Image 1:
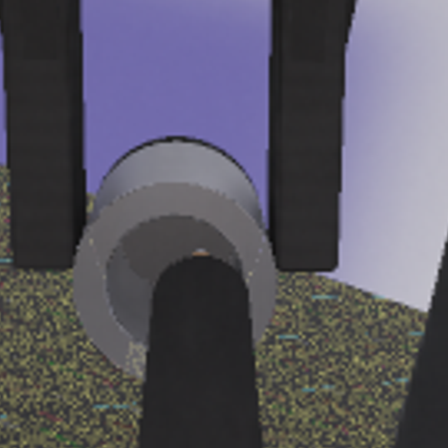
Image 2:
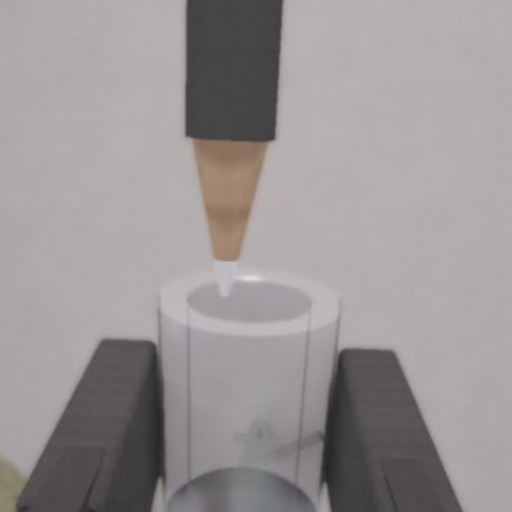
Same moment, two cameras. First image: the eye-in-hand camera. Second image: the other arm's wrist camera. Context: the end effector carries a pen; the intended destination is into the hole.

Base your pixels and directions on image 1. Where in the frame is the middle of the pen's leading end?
(200,253)

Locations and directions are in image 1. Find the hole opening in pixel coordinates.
(175,286)

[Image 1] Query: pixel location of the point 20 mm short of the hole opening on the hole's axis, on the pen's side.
(173,333)

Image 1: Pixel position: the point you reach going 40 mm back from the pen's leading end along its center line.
(200,393)

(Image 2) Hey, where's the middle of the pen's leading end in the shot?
(225,295)

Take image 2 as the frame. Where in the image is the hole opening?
(249,297)

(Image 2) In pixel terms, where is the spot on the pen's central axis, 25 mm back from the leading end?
(233,49)

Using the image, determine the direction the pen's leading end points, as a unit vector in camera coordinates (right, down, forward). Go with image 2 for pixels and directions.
[-0.05, 0.94, 0.34]

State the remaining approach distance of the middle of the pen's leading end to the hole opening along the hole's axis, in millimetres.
2 mm

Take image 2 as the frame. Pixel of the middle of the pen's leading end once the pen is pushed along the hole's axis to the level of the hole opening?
(224,309)

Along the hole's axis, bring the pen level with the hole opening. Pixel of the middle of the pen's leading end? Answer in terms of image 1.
(200,250)

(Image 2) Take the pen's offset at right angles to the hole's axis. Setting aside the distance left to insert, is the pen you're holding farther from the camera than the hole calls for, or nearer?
Nearer

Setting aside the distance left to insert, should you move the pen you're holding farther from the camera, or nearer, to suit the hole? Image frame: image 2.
Farther

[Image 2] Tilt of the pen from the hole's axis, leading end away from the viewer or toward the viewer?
Toward

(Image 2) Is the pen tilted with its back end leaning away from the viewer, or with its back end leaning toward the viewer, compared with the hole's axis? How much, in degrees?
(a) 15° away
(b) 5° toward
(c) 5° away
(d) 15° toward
c

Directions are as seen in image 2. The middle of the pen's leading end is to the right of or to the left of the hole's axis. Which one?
Left

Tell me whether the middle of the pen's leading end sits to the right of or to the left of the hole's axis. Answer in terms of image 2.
Left
